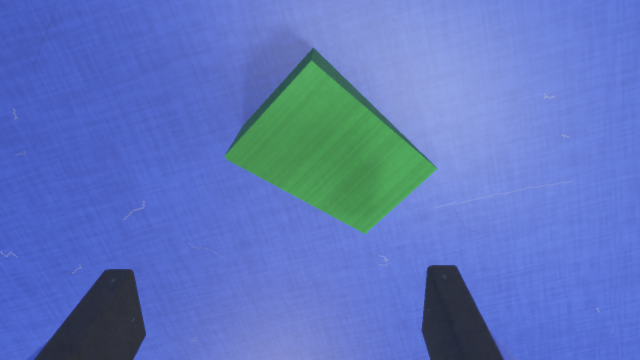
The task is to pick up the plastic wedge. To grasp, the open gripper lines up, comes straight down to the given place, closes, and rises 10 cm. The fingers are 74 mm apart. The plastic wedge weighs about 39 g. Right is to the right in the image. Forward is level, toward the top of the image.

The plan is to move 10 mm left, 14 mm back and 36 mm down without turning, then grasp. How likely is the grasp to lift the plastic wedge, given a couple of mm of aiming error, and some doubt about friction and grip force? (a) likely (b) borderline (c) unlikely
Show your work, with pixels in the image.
Open fingertips: [155, 271] and [367, 269]
Their height above the table: 23 mm
Way in: clear.
Between the pads: nothing. They close 15 mm short of it.
Answer: c

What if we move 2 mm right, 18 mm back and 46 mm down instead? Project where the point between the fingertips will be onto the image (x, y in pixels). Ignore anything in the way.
[298, 264]

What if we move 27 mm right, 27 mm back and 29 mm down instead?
[368, 313]
